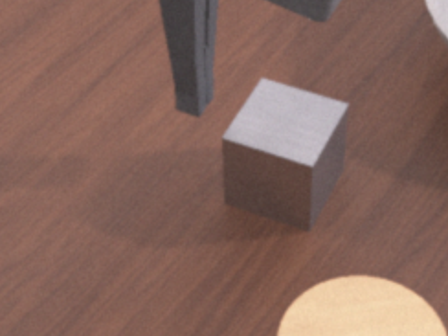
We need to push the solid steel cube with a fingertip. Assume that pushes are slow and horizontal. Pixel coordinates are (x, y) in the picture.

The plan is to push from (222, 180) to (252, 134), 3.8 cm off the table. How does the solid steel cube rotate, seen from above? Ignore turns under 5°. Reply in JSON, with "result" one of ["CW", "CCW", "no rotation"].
{"result": "CW"}

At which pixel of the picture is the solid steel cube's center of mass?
(285, 154)
